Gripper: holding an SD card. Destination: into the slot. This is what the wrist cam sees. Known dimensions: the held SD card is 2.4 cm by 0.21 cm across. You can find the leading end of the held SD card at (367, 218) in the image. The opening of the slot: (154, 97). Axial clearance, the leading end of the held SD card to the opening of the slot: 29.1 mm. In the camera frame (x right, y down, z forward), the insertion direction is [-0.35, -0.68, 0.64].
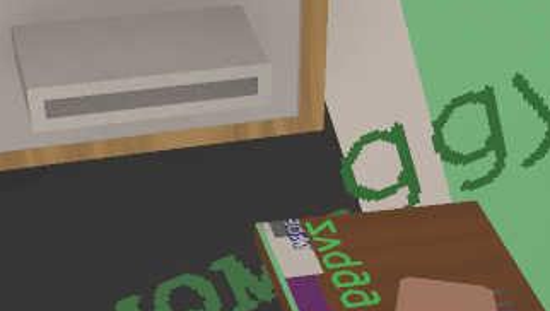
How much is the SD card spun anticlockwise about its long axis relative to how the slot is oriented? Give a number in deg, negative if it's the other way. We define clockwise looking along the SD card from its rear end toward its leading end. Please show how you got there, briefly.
Across its leading end, its midline runs from (254, 230) to (474, 207)
Matched to the slot, that would run from (253, 235) to (475, 202)
So it's rolled about 3° clockwise
Final answer: -3
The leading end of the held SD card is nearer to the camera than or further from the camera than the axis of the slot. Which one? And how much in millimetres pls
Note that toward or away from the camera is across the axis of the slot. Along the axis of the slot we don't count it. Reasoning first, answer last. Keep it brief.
Leading end at (367, 218), slot at (154, 97)
Gap along the axis ≈ 29.1 mm
Pushed straight in, it lands at (290, 70)
Its miss has a component of 28.7 px further from the camera
Scale that way ≈ 7.38 px/mm
Offset = 28.7 / 7.38 = 3.9 mm
Final answer: Further, 3.9 mm
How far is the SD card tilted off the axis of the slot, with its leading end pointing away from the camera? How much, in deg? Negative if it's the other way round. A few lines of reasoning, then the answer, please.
If it were straight, the SD card would be seen about 42° from end-on
It's seen about 42° from end-on
Its rear end leans 42 - 42 = 0°
Final answer: 0
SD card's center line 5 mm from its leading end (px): (383, 248)
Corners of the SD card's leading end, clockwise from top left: (254, 222), (476, 199), (472, 215), (253, 239)
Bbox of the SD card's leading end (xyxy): [253, 199, 476, 239]
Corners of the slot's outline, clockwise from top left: (43, 100), (257, 76), (257, 94), (46, 118)
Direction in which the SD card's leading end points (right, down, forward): [-0.35, -0.68, 0.64]
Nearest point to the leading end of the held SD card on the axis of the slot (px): (213, 254)
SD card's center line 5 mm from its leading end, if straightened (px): (383, 248)
